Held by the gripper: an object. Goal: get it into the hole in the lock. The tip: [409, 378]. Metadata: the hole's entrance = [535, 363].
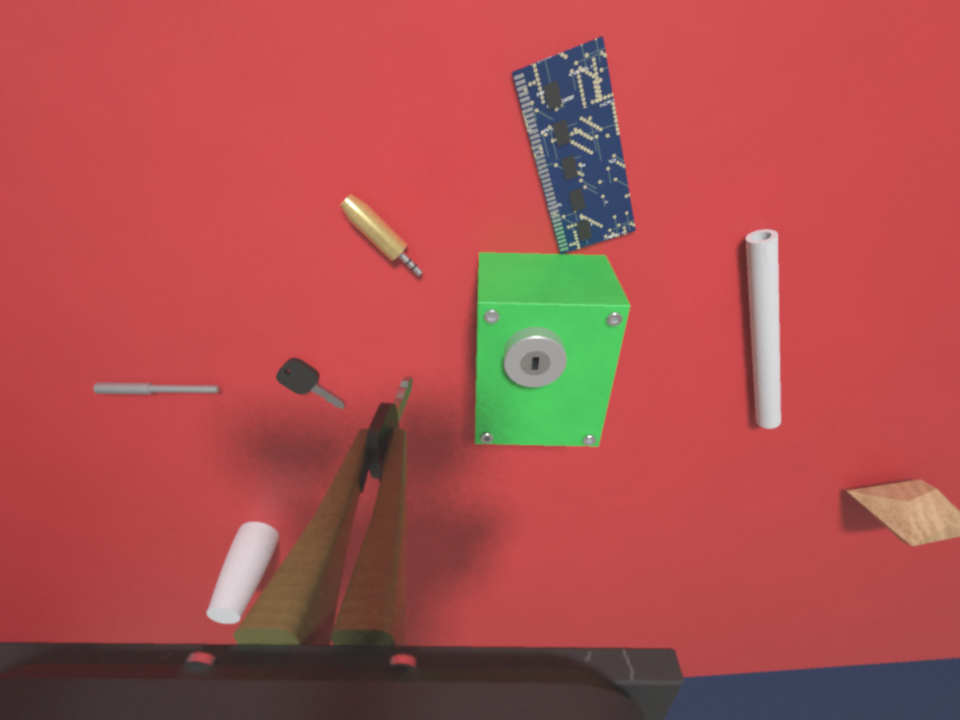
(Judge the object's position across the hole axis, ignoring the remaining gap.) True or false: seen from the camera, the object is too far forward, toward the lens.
True
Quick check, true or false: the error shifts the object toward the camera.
True
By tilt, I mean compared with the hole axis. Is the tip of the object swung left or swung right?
It's swung right.
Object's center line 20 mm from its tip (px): [393, 416]
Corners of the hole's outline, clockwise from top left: [532, 356], [539, 356], [538, 369], [531, 369]
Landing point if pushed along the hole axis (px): [416, 344]
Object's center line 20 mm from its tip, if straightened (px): [401, 416]
